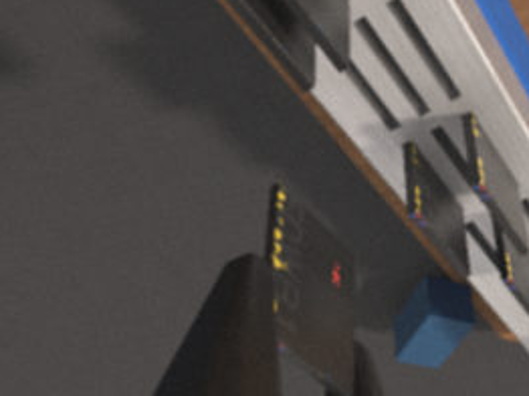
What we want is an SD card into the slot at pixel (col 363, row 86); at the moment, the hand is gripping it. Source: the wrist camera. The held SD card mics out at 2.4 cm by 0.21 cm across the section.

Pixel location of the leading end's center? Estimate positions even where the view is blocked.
(315, 222)

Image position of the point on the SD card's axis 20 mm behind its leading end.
(311, 310)

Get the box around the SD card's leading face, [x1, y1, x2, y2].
[270, 180, 355, 259]

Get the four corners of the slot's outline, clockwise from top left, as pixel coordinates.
(320, 41), (332, 34), (401, 126), (390, 132)

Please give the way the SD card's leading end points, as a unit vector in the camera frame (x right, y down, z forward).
[0.00, -0.84, 0.54]

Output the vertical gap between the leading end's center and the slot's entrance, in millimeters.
24 mm

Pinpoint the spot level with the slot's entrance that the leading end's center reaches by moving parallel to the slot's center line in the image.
(317, 136)

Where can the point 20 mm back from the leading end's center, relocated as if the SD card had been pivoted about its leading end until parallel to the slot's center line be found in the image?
(313, 309)

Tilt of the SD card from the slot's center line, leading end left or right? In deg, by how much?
right, 1 degree

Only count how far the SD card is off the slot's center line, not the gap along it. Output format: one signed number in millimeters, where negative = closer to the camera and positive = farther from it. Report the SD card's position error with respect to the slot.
12
